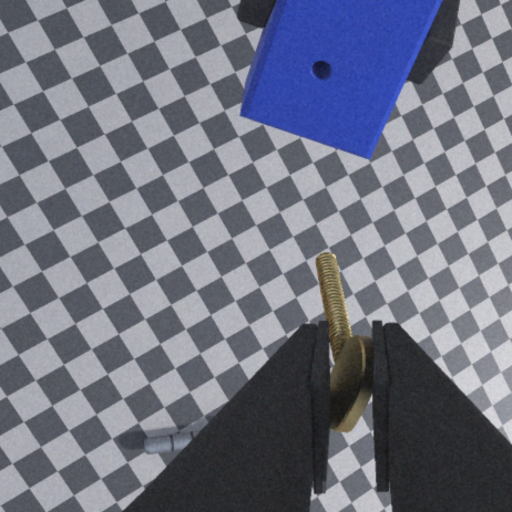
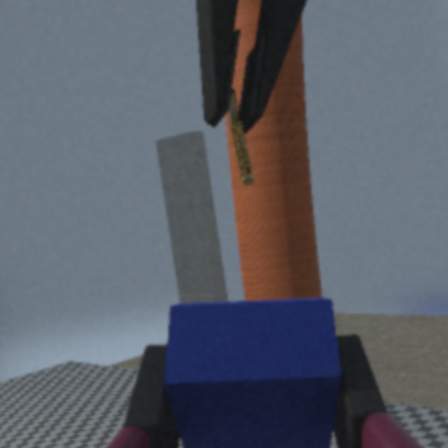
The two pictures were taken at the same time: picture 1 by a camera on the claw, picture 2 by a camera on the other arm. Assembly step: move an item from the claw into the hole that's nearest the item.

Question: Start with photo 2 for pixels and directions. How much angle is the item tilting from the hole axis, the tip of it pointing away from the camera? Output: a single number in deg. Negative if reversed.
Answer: 1.0
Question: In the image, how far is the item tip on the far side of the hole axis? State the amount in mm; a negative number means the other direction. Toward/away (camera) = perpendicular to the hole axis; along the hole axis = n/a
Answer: 3.9
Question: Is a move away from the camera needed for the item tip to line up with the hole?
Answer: No
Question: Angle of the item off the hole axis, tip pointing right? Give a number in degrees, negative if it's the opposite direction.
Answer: 8.2
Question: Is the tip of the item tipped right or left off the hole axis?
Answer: Right
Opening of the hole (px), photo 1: (321, 70)
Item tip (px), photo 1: (325, 259)
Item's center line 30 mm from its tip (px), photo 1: (348, 379)
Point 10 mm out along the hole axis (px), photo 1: (320, 91)
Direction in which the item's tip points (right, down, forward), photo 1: [-0.22, -0.70, 0.68]
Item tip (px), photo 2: (248, 181)
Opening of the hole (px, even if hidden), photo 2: (266, 364)
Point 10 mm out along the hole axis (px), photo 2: (265, 328)
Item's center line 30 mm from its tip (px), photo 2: (233, 115)
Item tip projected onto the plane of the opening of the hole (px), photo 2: (252, 372)
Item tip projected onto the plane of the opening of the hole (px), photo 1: (330, 89)
